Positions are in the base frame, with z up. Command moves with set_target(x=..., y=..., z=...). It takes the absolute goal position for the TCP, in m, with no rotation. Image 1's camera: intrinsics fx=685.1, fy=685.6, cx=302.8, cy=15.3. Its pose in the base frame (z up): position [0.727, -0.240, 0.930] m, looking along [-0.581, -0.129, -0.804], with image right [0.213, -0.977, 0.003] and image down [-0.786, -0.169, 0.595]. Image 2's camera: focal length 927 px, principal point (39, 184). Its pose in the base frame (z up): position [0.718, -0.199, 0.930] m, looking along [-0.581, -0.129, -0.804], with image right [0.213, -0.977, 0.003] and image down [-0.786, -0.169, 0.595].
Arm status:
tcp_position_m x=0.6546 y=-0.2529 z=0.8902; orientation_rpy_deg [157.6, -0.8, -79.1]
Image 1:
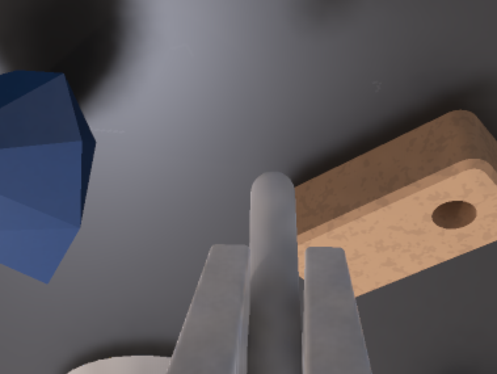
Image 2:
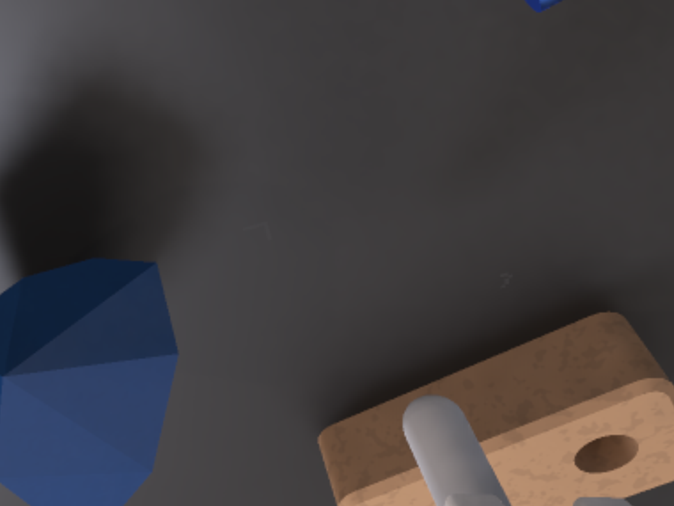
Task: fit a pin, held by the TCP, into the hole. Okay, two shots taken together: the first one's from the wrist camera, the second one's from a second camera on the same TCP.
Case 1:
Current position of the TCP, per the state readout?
x=0.6546 y=-0.2529 z=0.8902

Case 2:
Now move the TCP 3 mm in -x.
set_target(x=0.6516, y=-0.2529, z=0.8902)
